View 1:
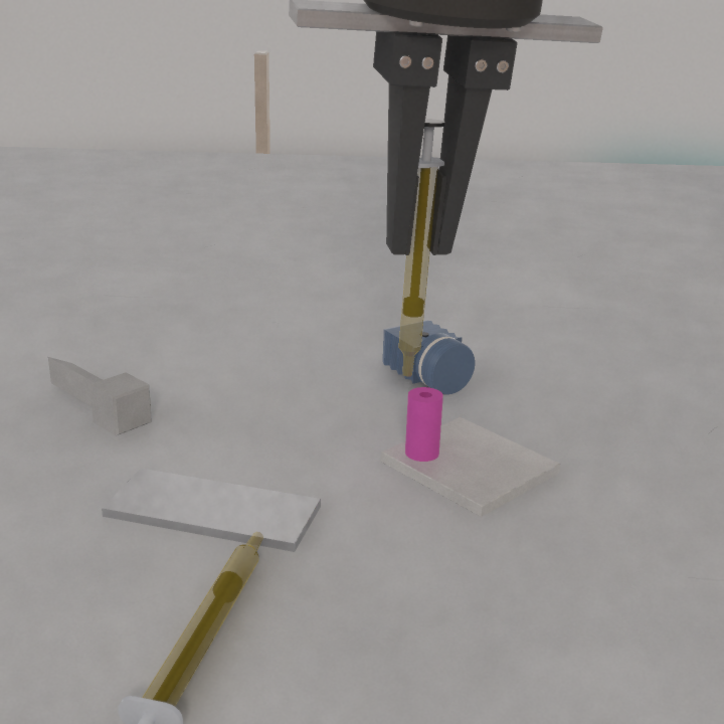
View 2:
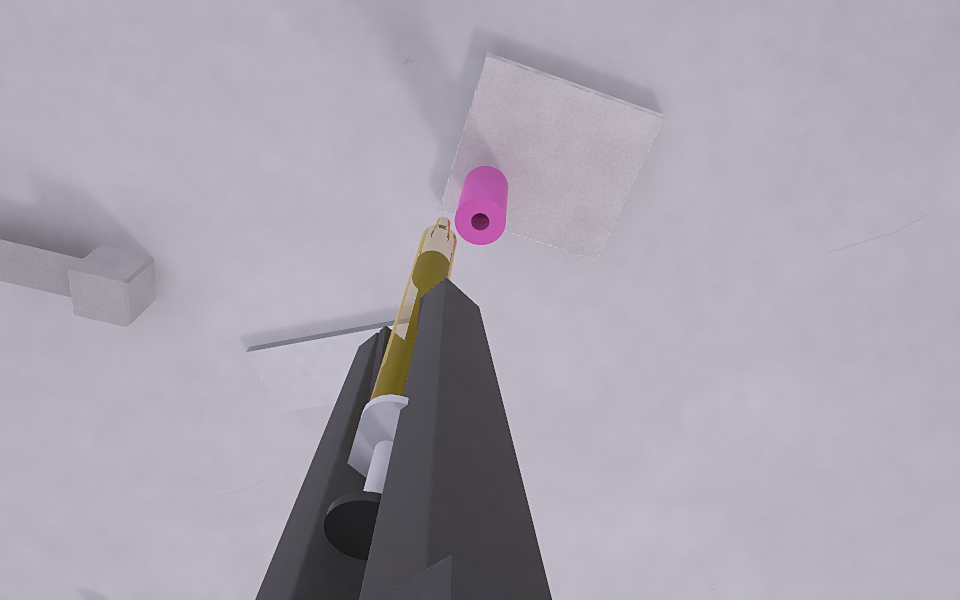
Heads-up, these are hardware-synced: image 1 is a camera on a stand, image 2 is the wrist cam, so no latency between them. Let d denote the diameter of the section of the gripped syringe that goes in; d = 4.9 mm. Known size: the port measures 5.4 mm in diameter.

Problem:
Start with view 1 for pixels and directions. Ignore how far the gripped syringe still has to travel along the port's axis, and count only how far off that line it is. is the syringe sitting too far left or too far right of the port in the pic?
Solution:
too far left

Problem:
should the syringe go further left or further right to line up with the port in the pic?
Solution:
further right

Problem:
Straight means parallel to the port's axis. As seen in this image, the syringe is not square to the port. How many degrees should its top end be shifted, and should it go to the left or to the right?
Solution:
2 degrees, to the left

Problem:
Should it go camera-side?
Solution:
Yes.

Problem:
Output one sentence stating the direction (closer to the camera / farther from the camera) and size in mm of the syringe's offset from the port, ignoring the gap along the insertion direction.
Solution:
The syringe is 5.9 mm farther from the camera.
